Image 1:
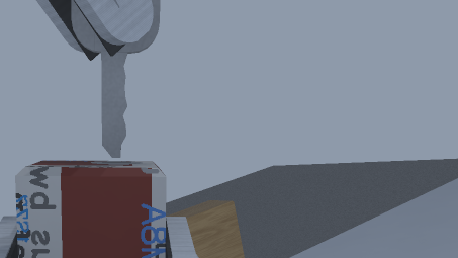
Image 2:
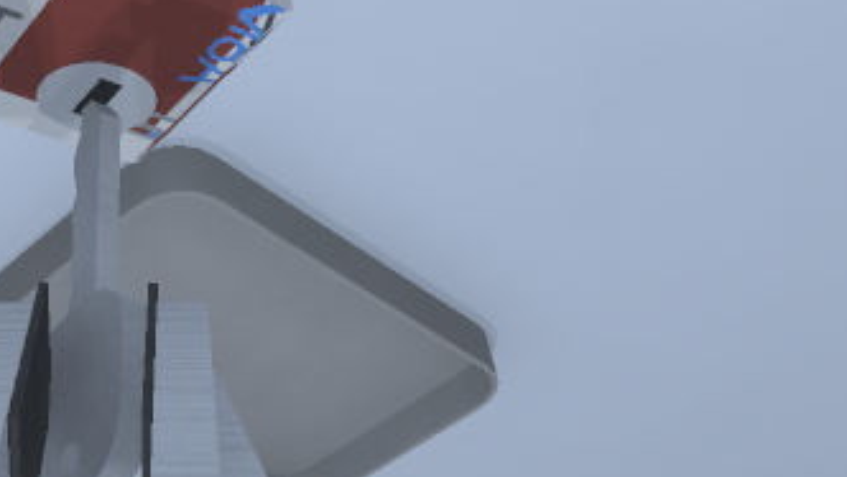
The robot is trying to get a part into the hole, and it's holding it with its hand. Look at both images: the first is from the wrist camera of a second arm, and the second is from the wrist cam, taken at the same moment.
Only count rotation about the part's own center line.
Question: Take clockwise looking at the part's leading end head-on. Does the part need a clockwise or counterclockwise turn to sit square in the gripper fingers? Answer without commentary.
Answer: Clockwise

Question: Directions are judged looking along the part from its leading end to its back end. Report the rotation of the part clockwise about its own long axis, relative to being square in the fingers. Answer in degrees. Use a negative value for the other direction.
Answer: -30

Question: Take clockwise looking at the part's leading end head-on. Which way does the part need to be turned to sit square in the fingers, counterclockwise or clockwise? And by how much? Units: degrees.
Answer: 30 degrees clockwise

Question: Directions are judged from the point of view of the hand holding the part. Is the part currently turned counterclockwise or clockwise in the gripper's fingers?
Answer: Clockwise
